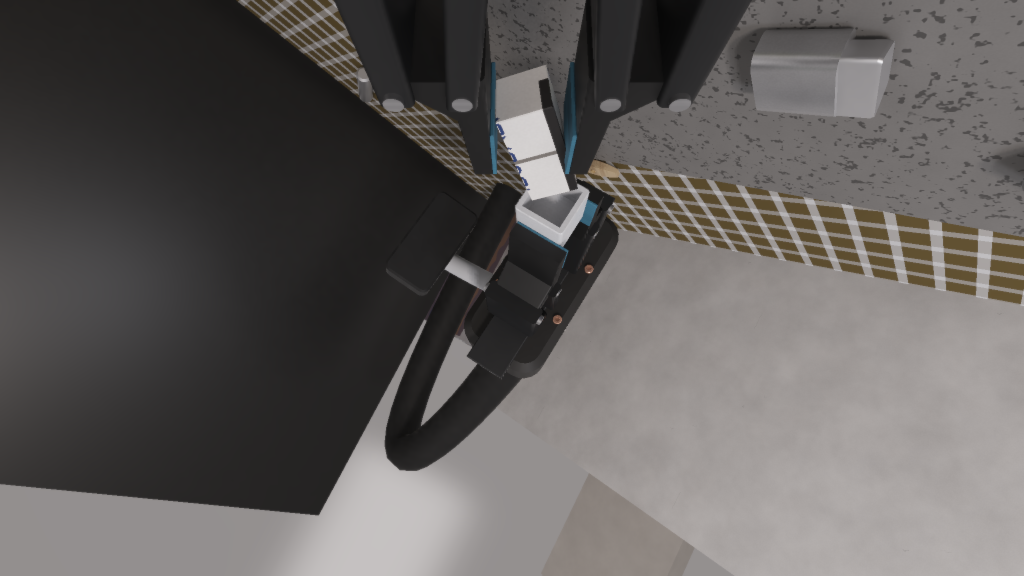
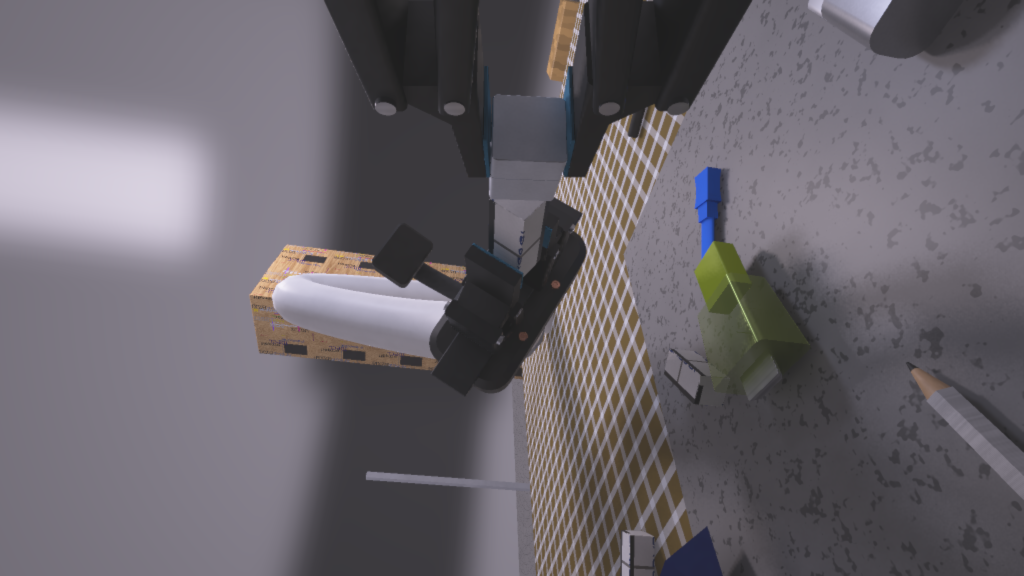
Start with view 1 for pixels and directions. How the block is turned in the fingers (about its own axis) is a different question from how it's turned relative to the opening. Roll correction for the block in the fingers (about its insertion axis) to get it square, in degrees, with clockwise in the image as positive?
5°
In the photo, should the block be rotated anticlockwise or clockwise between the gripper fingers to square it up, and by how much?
It should be rotated 5° clockwise between the fingers.
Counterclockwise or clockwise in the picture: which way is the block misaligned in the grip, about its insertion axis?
counterclockwise
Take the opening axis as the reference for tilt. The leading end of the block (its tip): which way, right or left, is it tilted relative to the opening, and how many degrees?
Right, 16°
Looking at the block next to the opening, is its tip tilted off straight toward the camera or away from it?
Its tip is tilted off toward the camera.
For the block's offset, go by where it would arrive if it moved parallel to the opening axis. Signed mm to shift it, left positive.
-0.8 mm
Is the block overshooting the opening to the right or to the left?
left
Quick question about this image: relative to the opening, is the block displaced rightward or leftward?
It's displaced leftward.
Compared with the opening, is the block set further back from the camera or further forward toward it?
Further back
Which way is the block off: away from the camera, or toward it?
away
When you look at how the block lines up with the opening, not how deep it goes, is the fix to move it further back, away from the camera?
No
